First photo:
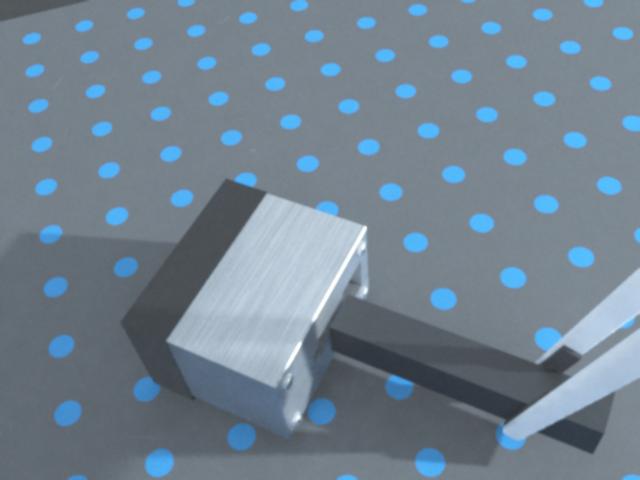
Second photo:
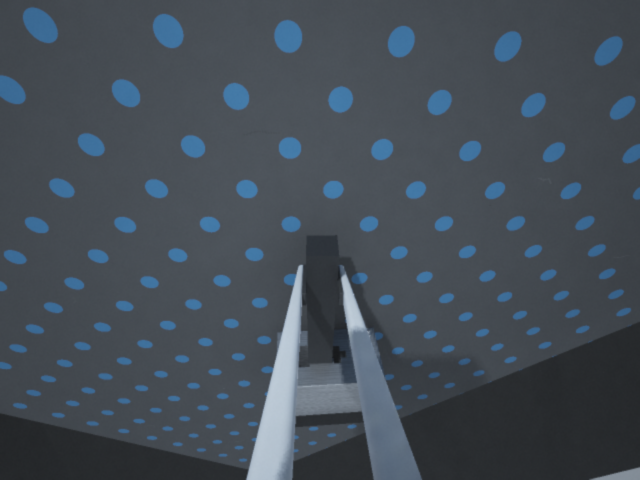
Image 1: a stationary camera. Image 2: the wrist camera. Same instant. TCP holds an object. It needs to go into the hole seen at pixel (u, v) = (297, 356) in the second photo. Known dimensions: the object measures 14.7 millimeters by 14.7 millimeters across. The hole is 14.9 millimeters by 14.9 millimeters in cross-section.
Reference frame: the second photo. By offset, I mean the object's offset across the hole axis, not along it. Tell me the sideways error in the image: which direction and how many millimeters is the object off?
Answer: Right, 13.9 mm

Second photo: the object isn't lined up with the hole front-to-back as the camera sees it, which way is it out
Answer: back, away from the camera

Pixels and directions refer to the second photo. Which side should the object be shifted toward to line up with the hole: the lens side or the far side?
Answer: the lens side

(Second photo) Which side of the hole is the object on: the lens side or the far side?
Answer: the far side
